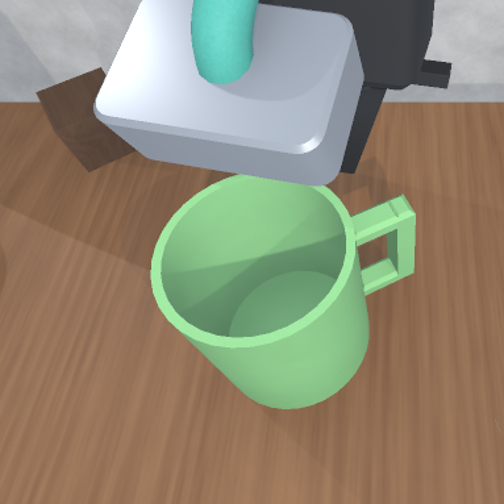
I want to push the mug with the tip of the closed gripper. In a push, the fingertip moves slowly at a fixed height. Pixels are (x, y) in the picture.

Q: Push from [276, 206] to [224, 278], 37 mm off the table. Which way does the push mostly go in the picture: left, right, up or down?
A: down

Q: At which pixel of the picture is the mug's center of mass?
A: [295, 297]

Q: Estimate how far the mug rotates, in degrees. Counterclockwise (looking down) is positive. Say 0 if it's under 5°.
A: 26
